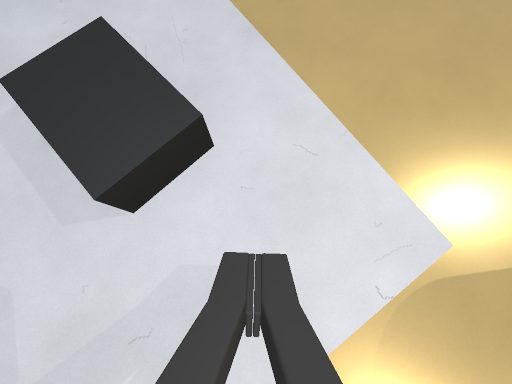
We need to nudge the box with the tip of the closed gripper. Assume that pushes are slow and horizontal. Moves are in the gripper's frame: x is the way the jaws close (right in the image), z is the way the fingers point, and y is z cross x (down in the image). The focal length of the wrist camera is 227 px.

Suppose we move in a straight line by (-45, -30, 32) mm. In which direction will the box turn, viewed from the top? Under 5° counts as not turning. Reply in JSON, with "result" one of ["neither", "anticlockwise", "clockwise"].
{"result": "neither"}

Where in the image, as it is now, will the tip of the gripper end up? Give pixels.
(151, 152)

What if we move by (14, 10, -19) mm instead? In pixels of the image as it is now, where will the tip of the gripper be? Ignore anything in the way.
(296, 334)

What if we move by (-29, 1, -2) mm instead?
(176, 269)

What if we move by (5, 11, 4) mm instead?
(266, 275)
